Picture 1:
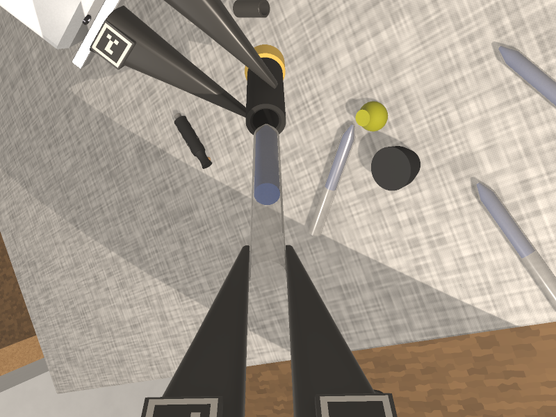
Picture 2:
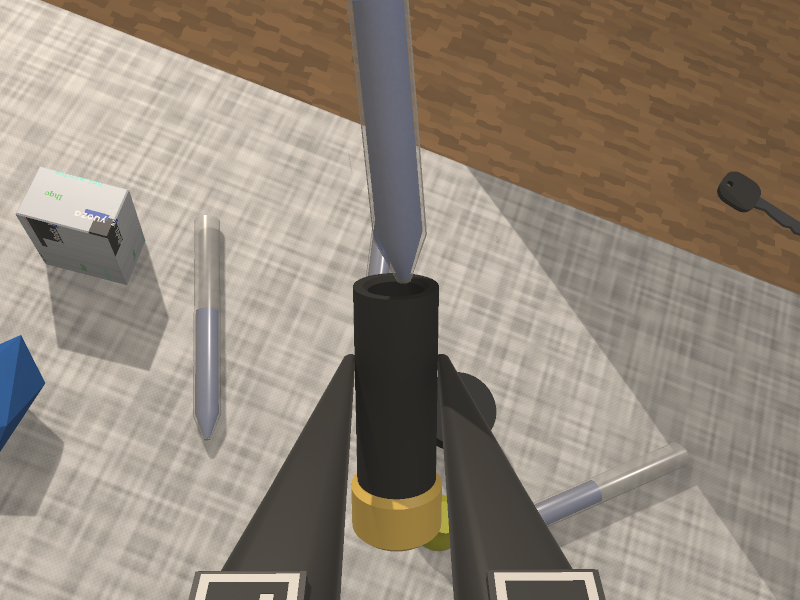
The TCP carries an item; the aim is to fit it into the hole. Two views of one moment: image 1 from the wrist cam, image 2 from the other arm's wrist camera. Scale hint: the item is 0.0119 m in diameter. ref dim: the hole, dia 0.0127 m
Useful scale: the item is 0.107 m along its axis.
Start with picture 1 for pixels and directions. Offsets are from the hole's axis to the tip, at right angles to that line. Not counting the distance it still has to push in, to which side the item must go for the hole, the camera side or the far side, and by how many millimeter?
To the camera side, 2.5 mm.

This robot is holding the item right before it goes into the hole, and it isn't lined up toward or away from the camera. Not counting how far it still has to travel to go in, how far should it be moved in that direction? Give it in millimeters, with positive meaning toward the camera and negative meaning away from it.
+2.5 mm

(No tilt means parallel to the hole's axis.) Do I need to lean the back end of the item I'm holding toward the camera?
No.

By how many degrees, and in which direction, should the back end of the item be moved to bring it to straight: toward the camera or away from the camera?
6°, away from the camera

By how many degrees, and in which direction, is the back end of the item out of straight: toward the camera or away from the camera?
6°, toward the camera
